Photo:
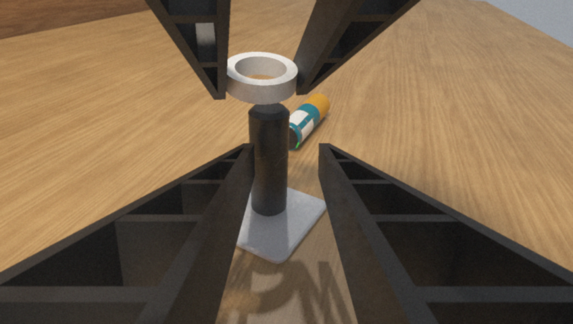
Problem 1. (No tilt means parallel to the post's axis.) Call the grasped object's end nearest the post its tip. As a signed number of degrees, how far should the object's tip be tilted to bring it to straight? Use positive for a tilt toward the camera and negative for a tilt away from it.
+10°
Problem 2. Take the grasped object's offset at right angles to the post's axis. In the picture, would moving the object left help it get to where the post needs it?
No
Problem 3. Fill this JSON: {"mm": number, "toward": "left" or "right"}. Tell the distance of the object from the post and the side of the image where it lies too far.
{"mm": 3.4, "toward": "left"}
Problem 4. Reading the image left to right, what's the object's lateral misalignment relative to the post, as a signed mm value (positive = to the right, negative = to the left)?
-3.4 mm
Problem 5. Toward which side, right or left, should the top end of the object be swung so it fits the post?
left
